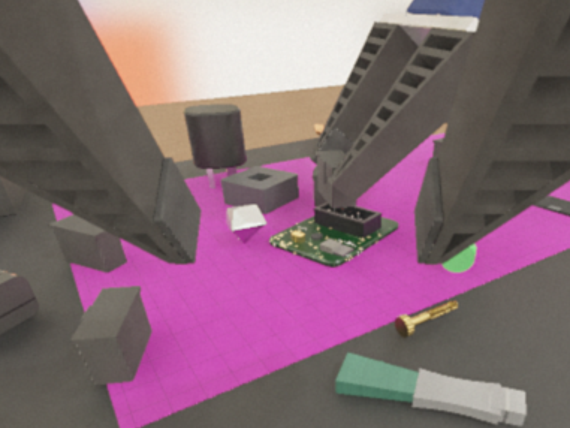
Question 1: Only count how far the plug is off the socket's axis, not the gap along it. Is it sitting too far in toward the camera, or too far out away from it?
Too far in toward the camera

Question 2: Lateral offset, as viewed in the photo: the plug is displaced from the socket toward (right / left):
Left

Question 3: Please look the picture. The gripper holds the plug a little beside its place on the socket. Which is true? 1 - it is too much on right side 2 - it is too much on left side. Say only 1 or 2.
2

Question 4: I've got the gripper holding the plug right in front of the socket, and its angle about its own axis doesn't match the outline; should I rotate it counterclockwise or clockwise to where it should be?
Rotate it 36° counterclockwise.

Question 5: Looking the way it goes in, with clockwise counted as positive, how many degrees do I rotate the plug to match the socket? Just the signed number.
-36

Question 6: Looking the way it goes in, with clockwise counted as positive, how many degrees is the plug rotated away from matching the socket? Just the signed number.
+36
